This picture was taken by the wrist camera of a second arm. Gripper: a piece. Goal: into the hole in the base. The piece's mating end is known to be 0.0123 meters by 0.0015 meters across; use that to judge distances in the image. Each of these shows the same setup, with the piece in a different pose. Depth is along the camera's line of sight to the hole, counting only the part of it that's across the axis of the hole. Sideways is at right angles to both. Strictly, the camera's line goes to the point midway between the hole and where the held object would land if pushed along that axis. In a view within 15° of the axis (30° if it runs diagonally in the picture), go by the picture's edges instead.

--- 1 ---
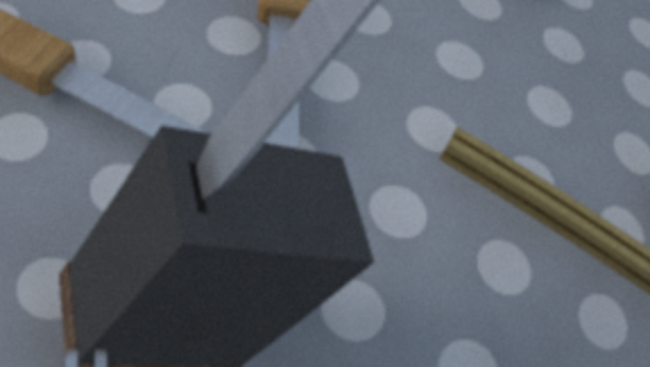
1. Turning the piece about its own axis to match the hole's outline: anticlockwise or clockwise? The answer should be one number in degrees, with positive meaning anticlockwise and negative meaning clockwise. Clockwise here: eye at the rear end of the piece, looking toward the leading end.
0
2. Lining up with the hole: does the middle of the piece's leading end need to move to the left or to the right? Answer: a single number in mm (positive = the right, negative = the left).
0.0

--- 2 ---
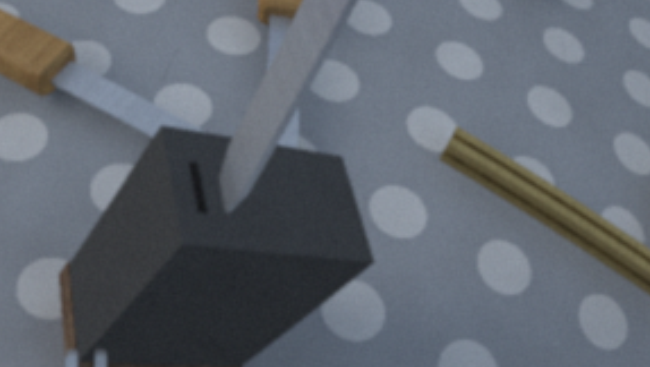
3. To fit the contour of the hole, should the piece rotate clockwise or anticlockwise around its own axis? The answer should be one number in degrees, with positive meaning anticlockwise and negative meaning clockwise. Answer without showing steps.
3
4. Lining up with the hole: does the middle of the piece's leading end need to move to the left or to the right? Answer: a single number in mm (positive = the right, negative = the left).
-5.2

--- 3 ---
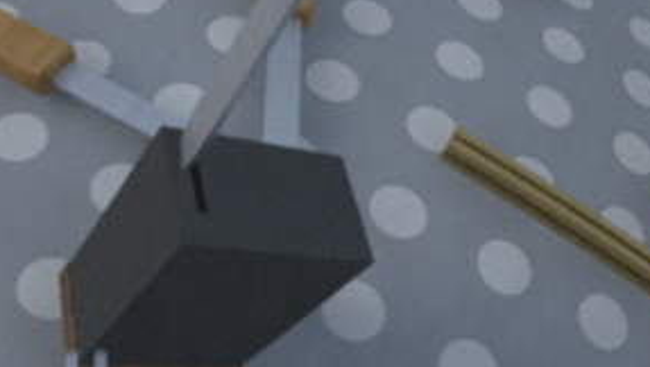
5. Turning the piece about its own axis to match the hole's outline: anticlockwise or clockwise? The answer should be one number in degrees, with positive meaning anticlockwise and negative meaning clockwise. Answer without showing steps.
8
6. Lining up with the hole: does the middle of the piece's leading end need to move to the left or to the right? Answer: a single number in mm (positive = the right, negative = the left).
6.7

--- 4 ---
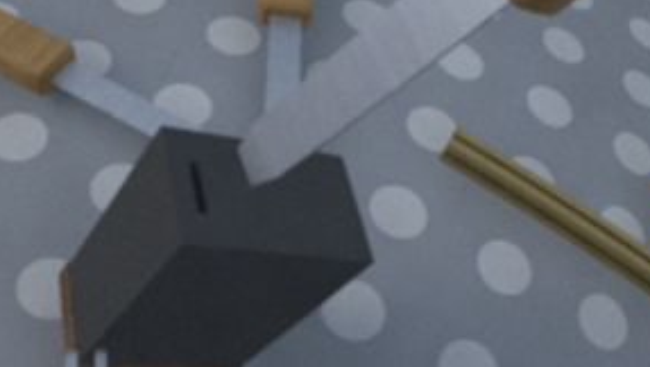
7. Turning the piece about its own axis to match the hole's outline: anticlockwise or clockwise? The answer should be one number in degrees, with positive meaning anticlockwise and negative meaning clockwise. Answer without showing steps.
-15
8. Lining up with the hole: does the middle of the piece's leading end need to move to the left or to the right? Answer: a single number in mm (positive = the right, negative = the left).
-5.1

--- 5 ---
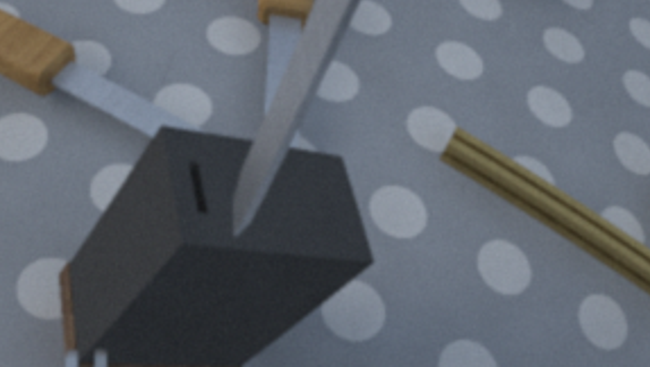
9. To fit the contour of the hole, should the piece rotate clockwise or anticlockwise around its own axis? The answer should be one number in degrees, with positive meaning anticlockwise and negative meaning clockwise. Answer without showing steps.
11
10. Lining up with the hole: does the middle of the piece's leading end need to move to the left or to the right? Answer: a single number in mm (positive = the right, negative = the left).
-9.8

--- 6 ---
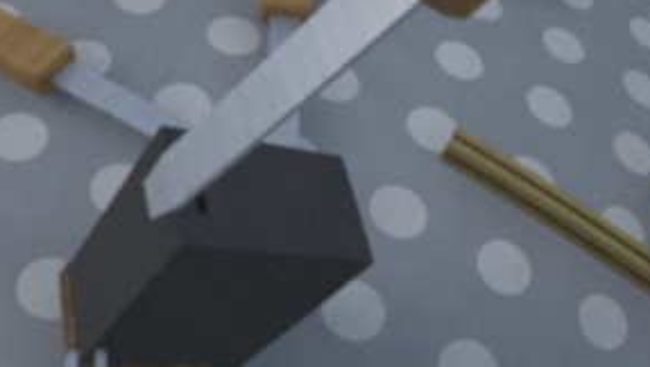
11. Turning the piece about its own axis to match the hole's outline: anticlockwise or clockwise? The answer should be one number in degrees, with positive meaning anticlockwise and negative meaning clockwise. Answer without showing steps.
-3
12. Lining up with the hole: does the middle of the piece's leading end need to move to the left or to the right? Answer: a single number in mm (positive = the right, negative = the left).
6.4

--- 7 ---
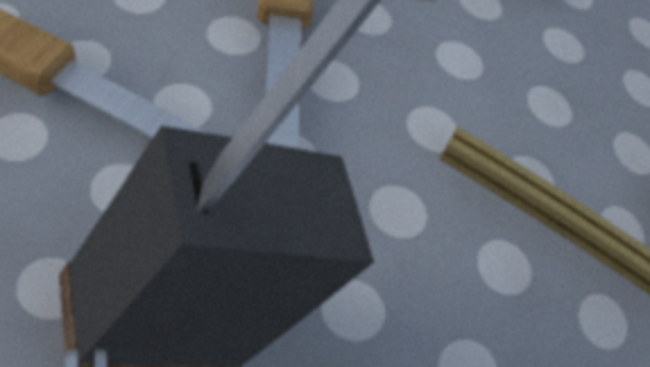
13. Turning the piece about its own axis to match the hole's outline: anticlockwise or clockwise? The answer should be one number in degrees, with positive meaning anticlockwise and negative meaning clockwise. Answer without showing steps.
22
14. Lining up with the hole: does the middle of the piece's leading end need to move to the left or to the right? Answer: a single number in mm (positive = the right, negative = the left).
-2.0

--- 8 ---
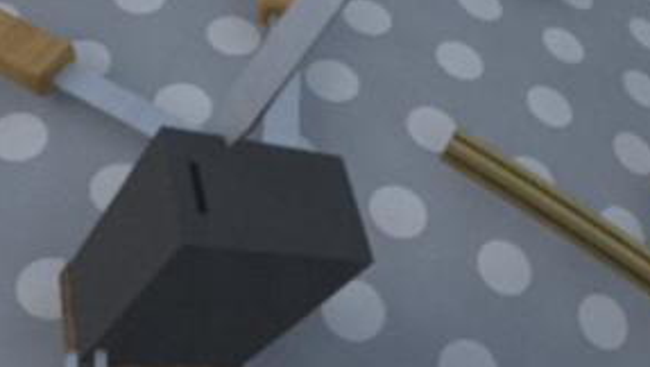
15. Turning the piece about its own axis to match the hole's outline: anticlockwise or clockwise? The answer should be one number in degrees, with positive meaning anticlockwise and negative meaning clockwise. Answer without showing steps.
-2
